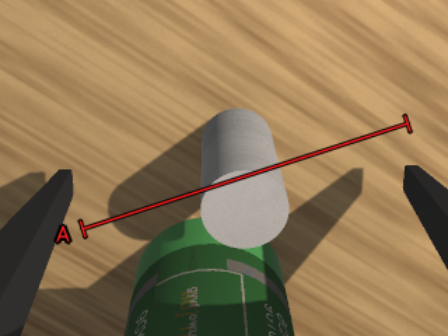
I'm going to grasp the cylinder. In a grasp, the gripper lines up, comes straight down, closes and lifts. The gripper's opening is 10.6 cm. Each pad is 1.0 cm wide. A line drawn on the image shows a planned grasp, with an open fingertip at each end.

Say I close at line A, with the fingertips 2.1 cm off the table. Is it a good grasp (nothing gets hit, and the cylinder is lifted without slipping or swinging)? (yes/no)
yes
